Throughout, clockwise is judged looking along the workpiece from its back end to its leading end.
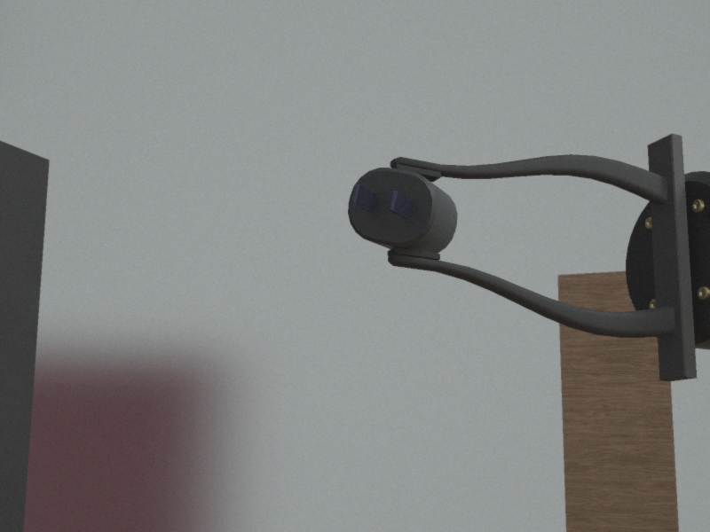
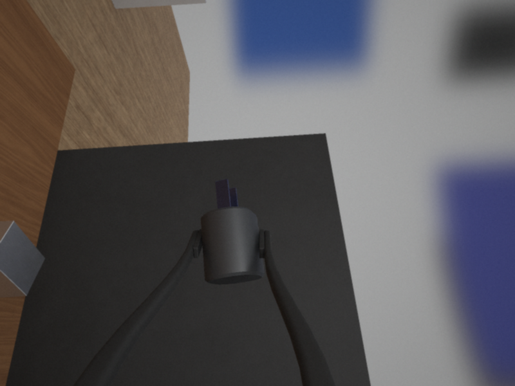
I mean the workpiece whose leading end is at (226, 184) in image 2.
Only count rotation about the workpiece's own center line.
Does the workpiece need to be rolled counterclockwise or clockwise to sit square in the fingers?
Clockwise

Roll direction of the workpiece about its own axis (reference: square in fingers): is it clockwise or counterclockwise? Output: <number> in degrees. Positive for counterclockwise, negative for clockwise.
14

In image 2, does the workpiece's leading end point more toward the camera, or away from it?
Away
